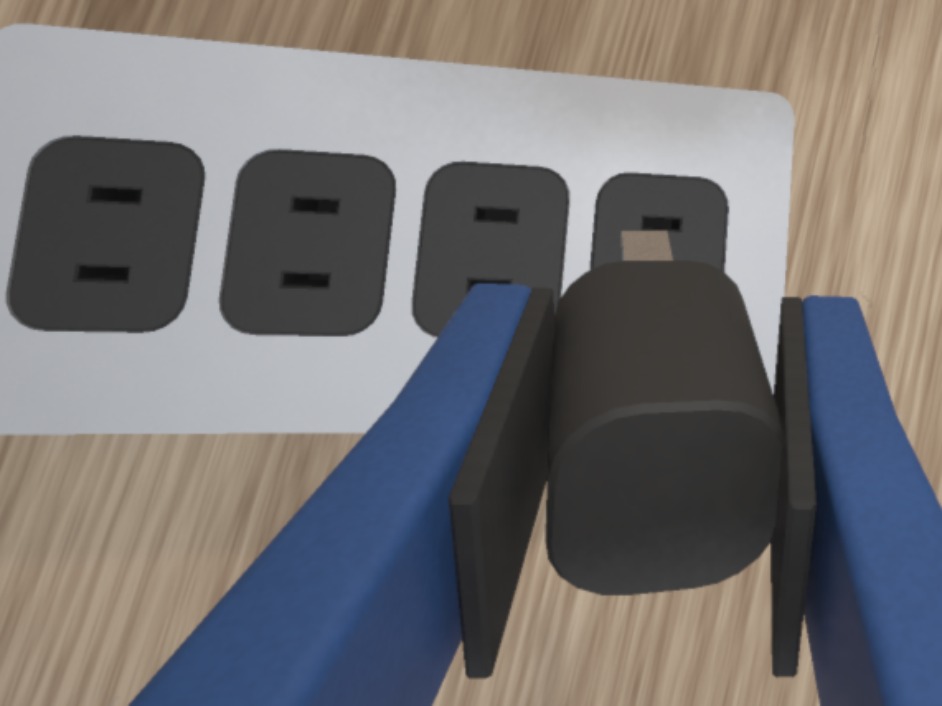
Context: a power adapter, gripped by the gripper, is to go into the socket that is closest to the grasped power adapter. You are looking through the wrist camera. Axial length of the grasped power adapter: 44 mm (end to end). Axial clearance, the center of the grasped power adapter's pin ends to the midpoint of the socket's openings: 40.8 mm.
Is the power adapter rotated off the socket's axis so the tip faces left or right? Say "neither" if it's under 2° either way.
neither

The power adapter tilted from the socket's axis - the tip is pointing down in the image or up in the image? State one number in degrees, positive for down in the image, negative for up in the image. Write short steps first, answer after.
Tip at (640, 273)
30 mm back along its center line: (658, 411)
If it were straight, that would be at (659, 289)
The difference has a component of 126.5 px down in the image
At about 9.14 px/mm, that's 126.5 / 9.14 = 13.8 mm
Its rear end leans asin(13.8 / 30) = 27° that way, so its tip points up in the image
So: -27
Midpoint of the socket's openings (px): (659, 257)
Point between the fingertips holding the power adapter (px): (667, 368)
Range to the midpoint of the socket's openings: 17.5 cm
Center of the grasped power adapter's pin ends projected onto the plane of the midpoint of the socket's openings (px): (624, 260)
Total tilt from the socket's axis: 27°
